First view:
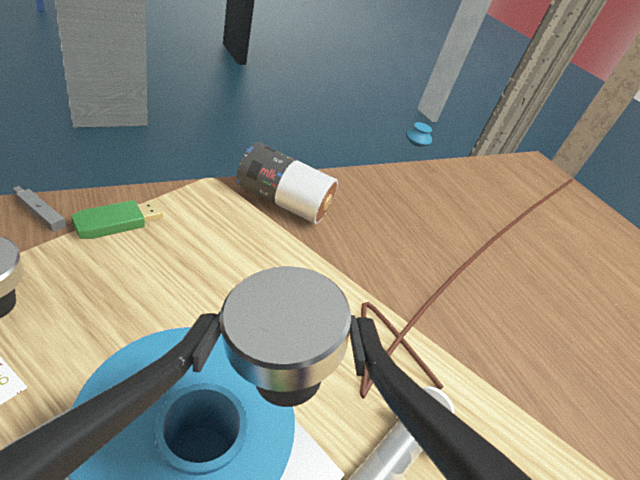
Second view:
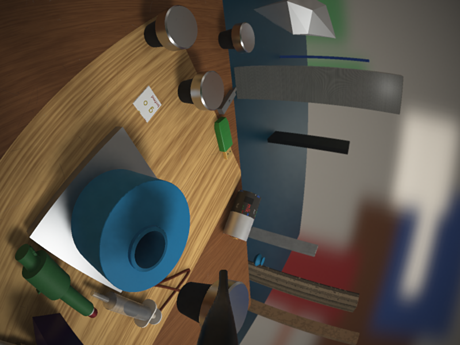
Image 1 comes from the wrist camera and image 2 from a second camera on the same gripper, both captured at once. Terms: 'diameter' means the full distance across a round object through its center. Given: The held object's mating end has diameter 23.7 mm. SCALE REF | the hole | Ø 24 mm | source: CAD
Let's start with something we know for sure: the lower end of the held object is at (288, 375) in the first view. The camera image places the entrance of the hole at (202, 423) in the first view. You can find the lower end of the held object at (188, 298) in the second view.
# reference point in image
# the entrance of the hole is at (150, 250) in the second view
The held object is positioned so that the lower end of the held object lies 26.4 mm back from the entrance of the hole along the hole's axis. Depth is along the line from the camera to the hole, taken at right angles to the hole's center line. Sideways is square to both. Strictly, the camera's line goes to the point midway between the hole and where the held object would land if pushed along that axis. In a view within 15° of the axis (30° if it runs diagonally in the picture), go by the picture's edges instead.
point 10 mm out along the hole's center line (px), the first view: (204, 409)
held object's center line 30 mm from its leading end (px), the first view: (285, 311)
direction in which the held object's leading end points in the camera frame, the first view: [-0.03, 0.74, 0.67]
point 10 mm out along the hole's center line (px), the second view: (162, 256)
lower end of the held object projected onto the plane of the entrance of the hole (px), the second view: (156, 278)
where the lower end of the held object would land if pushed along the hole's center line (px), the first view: (273, 416)

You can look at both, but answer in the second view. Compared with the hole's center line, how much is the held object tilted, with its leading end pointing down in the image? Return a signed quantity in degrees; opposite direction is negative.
9

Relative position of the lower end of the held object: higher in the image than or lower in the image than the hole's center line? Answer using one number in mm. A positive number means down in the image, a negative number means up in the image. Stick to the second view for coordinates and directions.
13.5

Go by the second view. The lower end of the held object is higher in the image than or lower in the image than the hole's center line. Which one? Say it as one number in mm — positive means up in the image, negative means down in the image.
-13.5

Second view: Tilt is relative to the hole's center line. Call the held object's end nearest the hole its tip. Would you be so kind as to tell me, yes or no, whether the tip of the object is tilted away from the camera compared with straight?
Yes

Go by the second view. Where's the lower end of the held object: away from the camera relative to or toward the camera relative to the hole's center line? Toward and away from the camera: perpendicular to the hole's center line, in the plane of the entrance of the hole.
away

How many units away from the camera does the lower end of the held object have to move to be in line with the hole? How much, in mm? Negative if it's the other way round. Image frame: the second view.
-18.8

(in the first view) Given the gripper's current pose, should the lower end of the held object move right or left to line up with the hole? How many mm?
left, 21.9 mm

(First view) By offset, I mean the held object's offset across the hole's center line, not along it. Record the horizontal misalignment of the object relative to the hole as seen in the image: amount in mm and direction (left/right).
21.9 mm right
